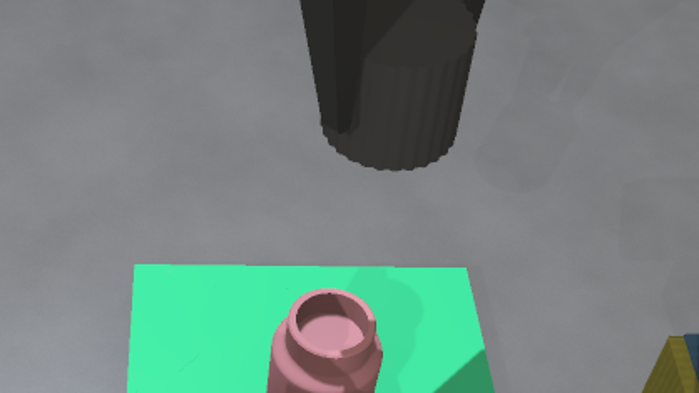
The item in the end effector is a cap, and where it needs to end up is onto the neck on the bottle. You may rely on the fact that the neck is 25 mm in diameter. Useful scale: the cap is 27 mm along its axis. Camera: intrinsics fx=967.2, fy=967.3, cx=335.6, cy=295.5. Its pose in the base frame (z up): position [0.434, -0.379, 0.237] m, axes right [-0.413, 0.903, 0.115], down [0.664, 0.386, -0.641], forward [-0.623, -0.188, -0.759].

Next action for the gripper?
Tilt the cap's top 3 deg to the right, pivoting on its leading end. Shift the cap 4 mm to the left and 1 mm away from the viewer. Then guide it straight on.
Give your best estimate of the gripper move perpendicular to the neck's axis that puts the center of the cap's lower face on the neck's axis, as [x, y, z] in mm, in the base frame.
[0.5, -4.5, 0.0]
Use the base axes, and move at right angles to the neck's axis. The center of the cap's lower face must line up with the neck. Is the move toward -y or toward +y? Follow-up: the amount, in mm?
-y, 4 mm
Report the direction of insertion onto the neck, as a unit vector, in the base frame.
[0.00, 0.00, -1.00]
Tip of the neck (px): (332, 321)
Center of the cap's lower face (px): (388, 124)
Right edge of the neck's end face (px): (374, 329)
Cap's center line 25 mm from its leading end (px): (401, 29)
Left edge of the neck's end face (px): (290, 313)
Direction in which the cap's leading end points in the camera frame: [-0.07, 0.64, 0.77]
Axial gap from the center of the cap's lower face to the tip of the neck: 72 mm
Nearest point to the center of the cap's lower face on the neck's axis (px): (369, 119)
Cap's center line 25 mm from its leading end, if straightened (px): (407, 29)
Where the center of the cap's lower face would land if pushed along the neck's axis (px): (347, 326)
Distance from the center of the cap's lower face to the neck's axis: 5 mm
